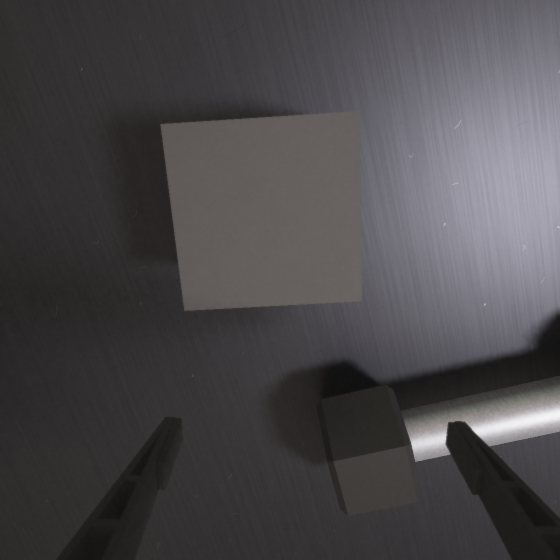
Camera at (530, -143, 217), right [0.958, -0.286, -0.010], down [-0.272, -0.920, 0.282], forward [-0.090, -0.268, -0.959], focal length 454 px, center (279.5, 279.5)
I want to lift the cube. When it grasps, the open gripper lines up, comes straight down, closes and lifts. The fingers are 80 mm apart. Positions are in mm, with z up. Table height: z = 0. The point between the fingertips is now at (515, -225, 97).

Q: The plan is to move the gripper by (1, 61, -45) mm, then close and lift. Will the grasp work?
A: Yes.

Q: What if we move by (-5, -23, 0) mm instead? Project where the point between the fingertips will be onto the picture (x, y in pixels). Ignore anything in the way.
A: (319, 494)

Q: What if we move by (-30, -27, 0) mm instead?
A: (247, 522)
